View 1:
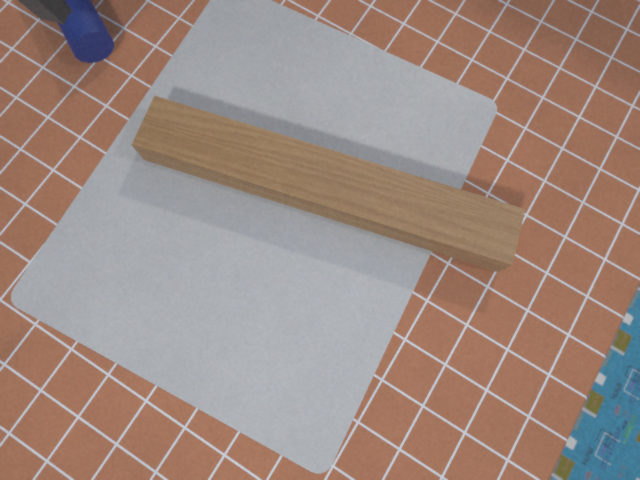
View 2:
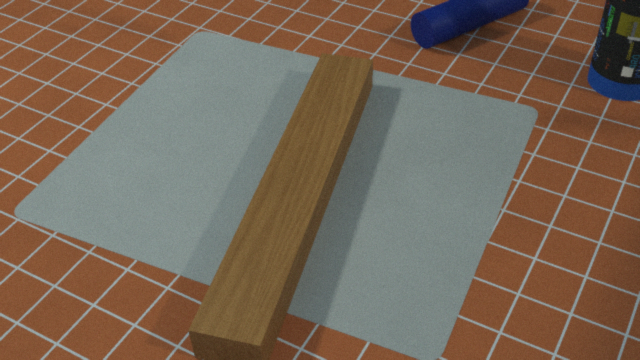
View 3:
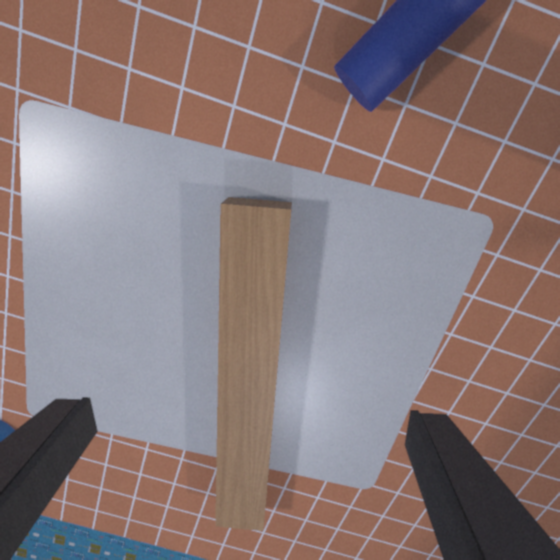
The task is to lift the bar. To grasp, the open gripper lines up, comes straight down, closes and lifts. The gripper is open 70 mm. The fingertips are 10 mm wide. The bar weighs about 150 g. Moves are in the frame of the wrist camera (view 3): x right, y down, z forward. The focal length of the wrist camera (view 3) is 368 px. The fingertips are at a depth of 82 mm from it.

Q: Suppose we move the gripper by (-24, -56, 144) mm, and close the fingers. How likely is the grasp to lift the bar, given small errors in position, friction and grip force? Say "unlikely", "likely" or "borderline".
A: borderline

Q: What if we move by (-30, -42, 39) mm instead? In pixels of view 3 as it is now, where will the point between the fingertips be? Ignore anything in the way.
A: (166, 249)

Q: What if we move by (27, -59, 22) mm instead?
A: (349, 181)
